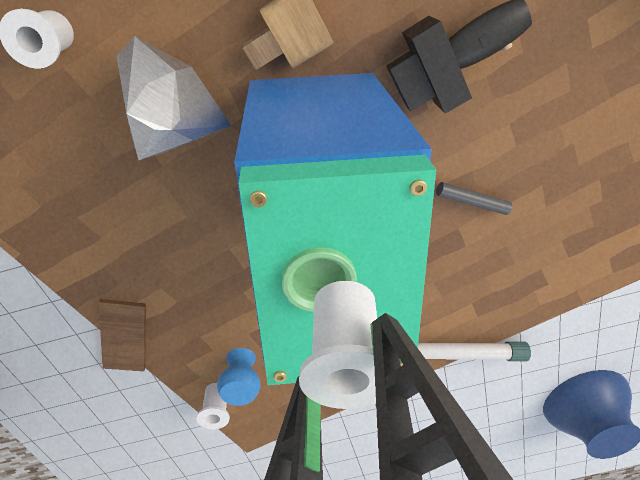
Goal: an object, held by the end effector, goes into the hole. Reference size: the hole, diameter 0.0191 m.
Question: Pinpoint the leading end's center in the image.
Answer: (344, 302)

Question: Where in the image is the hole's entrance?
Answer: (319, 284)

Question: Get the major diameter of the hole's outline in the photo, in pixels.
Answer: 55

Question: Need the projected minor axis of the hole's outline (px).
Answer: 43

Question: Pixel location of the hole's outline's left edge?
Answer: (292, 288)

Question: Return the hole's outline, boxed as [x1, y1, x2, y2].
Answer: [292, 261, 346, 305]

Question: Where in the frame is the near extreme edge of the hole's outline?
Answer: (315, 262)

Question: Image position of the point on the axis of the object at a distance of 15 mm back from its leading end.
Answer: (346, 343)

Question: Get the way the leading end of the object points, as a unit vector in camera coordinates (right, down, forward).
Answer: [0.01, -0.63, 0.78]

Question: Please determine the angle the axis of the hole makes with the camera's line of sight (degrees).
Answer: 38

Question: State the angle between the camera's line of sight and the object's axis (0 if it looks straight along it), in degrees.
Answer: 47

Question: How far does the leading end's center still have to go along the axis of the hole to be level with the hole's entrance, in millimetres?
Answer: 23.6 mm

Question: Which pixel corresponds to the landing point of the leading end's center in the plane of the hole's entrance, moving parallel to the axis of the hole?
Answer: (335, 257)

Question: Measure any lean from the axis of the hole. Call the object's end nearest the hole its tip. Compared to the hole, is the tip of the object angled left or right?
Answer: Right.

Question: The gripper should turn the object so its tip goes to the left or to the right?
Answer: So the tip goes to the left.

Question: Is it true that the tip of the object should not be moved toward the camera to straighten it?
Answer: Yes

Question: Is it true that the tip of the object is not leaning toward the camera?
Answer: No

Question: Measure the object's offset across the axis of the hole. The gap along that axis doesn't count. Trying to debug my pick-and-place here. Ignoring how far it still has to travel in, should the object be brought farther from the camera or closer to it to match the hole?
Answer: Farther
